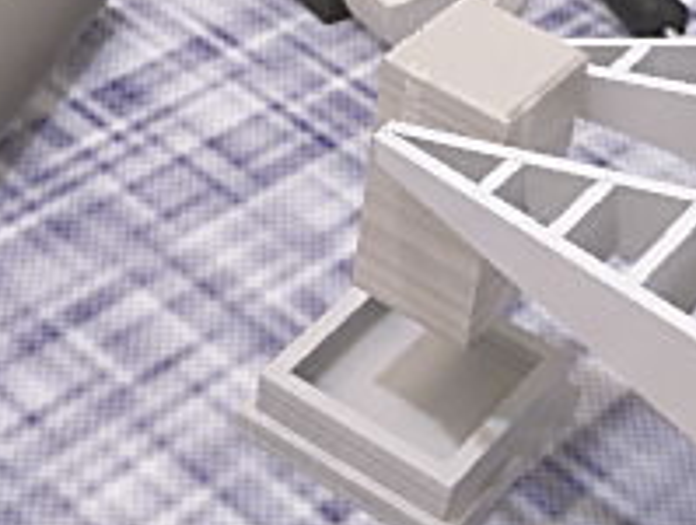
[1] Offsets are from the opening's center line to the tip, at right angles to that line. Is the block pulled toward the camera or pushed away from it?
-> pushed

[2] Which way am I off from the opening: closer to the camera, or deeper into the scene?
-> Deeper into the scene.

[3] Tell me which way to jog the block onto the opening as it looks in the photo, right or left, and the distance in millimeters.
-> Left, 2 millimeters

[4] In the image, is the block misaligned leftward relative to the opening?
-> No

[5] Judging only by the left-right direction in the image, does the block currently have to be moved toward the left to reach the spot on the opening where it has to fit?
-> Yes
